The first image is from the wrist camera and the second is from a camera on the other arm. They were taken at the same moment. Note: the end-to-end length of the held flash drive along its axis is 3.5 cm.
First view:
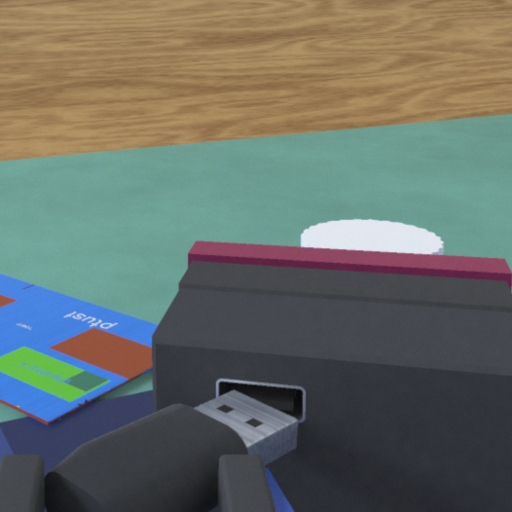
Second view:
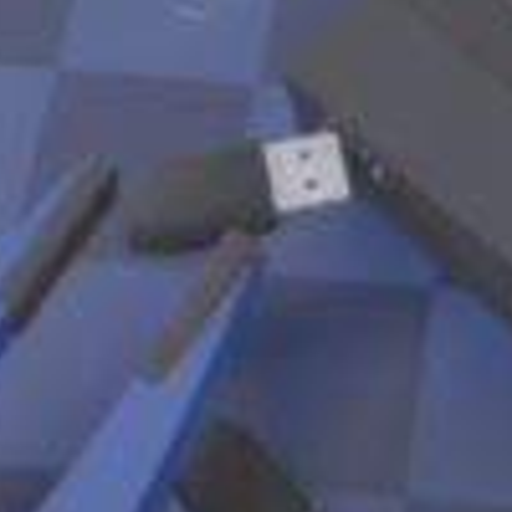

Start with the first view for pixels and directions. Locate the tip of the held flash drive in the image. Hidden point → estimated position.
(264, 417)

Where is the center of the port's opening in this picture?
(260, 400)

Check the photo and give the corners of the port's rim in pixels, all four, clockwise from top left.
(218, 380), (303, 389), (302, 420), (218, 411)

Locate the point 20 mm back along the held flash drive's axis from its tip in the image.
(166, 467)

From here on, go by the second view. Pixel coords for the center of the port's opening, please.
(353, 148)

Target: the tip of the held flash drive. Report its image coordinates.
(344, 168)

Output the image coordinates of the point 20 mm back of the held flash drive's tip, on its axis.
(221, 195)

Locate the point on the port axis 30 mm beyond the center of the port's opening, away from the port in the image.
(215, 274)

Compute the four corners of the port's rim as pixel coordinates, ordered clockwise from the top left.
(324, 118), (379, 164), (382, 178), (329, 133)

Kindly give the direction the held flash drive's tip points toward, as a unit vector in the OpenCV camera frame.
[0.96, -0.21, 0.15]

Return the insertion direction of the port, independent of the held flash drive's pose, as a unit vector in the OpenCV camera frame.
[0.67, -0.66, 0.35]

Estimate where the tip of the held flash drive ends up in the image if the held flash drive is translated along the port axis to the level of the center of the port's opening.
(358, 155)

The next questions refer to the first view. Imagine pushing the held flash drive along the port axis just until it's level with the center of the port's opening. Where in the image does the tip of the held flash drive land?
(267, 406)

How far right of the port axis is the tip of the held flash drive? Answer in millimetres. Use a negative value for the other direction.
1.2

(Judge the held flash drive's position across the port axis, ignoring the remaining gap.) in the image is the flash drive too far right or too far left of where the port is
too far right

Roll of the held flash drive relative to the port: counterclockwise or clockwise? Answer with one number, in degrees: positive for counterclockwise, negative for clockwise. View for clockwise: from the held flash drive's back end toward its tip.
-1

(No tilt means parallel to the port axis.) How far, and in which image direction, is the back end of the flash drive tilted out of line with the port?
32° to the left

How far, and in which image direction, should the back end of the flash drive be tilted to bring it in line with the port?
32° to the right

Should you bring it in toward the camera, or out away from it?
In toward the camera

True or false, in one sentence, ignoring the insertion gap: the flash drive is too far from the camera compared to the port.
True, it is too far from the camera.

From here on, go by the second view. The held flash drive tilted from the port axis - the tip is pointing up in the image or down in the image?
Down

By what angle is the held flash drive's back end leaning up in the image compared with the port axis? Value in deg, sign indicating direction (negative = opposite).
30
